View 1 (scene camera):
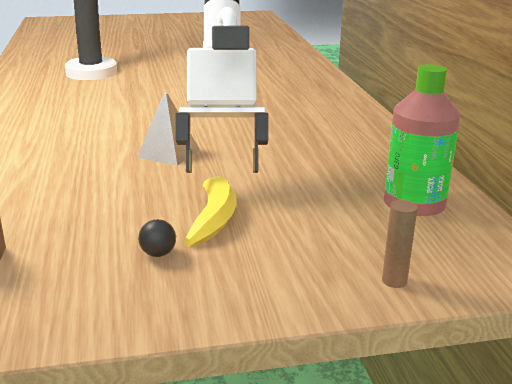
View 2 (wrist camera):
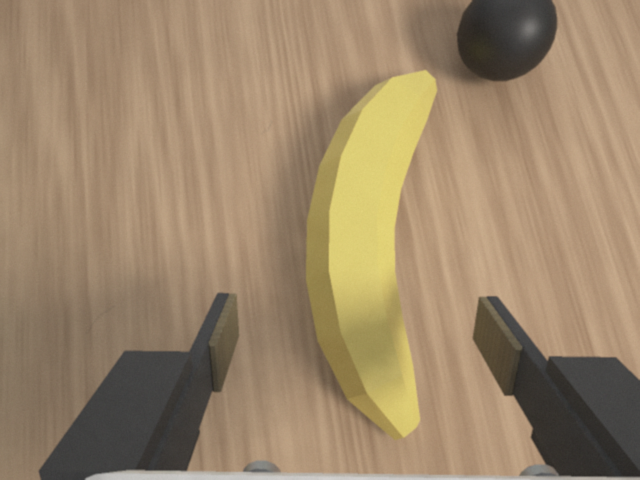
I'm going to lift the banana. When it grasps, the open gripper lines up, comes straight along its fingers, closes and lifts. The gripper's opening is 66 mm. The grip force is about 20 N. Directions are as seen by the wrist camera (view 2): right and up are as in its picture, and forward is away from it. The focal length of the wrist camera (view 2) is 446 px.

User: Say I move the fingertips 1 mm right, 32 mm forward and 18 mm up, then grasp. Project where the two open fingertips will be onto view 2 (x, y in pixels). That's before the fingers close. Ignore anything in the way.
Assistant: (256, 248) and (445, 250)

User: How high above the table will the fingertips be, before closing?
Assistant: 9 mm

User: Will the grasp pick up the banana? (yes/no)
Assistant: yes

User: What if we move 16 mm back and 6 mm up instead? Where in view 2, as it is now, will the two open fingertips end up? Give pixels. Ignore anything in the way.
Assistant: (226, 301) and (497, 305)

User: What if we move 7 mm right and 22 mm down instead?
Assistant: (263, 393) and (500, 396)
